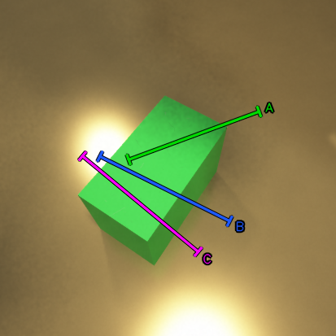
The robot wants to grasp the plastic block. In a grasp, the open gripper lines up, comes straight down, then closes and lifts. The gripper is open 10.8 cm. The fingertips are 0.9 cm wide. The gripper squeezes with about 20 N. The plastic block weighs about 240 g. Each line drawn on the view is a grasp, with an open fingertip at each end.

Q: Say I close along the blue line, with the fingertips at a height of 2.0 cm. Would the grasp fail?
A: No
